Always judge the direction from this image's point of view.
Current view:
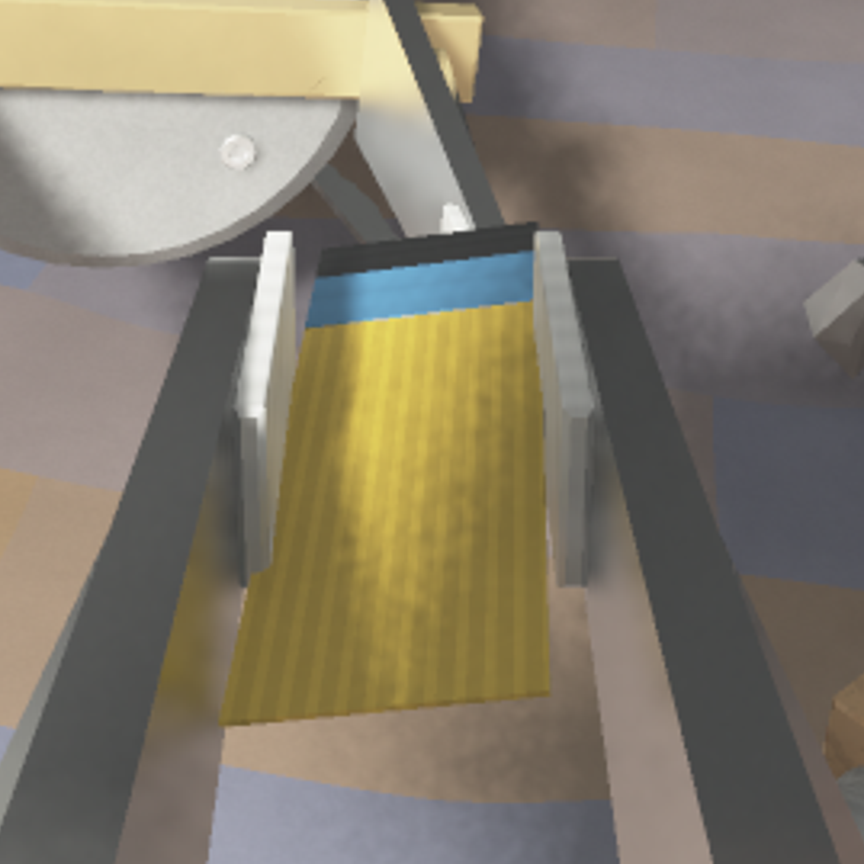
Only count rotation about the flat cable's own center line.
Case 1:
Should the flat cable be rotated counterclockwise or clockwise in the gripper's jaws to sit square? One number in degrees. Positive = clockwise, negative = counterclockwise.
10
